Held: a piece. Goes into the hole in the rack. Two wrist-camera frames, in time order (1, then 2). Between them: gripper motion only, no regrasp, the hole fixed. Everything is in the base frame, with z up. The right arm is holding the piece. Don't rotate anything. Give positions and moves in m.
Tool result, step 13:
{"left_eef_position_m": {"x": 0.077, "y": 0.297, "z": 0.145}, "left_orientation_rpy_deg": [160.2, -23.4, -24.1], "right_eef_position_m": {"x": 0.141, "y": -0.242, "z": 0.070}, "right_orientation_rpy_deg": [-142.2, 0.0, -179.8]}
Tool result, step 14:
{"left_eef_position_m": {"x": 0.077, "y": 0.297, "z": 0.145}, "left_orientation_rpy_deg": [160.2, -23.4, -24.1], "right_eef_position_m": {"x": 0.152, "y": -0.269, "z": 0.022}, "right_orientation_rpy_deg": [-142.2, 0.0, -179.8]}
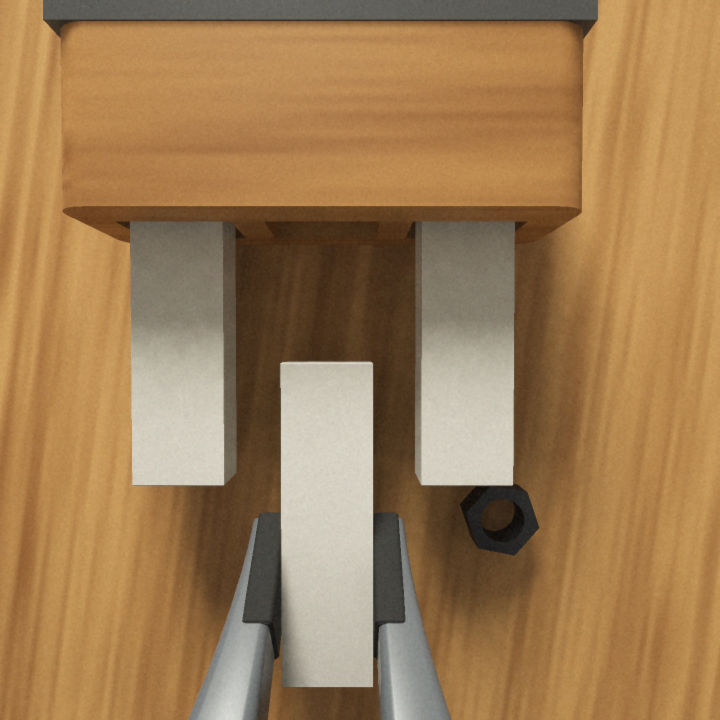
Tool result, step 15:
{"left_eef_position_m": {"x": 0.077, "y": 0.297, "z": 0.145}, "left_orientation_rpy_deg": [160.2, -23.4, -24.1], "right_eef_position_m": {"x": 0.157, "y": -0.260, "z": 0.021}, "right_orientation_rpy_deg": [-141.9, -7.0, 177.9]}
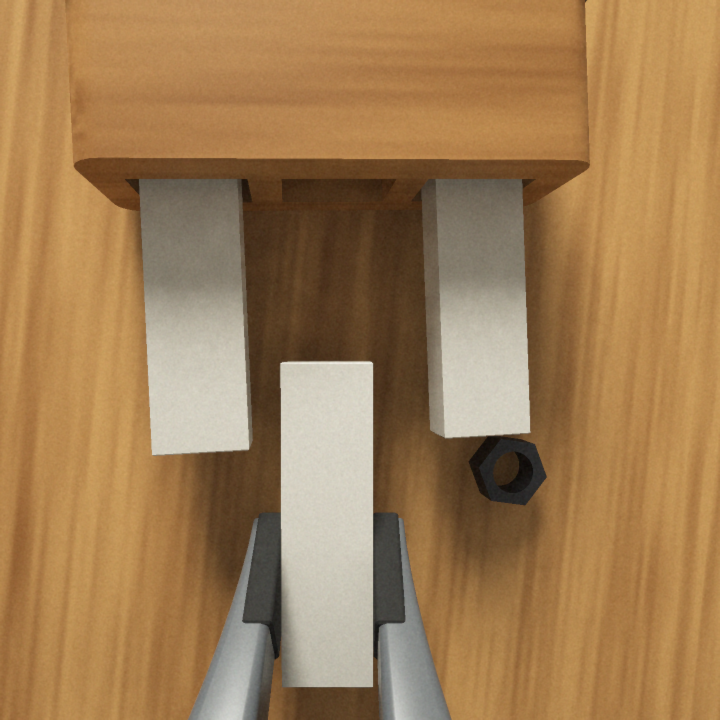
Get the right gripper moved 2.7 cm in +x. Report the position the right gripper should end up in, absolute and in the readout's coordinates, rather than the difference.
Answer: {"x": 0.184, "y": -0.260, "z": 0.021}
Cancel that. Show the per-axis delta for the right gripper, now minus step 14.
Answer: {"x": 0.005, "y": 0.009, "z": -0.001}
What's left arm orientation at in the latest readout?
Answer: [160.2, -23.4, -24.1]
